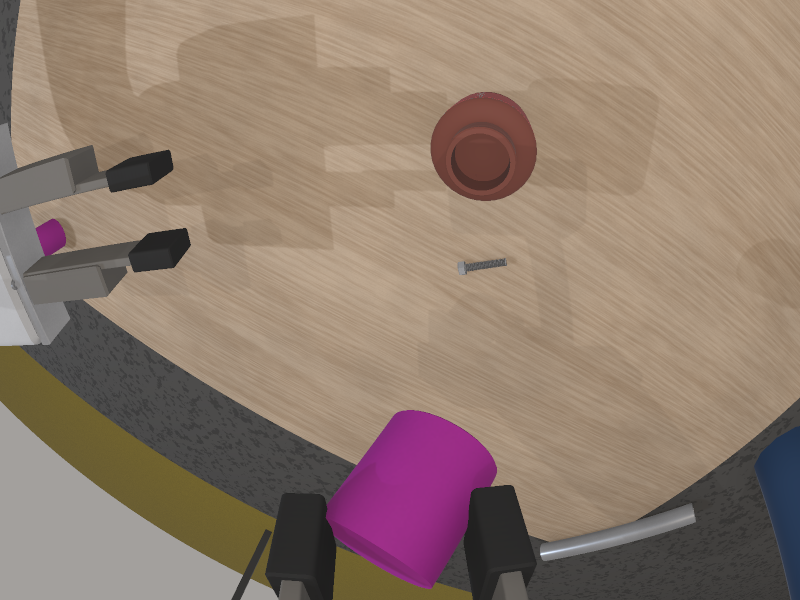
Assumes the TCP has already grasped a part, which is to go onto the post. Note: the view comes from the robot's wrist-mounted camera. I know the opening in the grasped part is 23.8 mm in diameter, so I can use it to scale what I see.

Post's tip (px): (480, 162)
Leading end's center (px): (442, 448)
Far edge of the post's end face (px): (475, 194)
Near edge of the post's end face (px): (485, 129)
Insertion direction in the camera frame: [0.23, -0.52, 0.82]
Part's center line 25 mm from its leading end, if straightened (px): (419, 549)
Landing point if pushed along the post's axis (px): (473, 286)
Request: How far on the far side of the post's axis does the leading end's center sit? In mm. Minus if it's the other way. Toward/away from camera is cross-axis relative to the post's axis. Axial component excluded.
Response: 44
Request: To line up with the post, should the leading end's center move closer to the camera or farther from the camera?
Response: Closer
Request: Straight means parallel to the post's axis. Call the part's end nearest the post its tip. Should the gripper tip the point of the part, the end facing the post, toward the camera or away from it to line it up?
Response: Away from it
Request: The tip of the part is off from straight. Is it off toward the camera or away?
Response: toward
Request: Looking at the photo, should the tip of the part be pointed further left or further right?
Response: It should be pointed further left.
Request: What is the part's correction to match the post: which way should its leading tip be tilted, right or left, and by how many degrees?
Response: Left, 17 degrees
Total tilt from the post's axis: 21 degrees
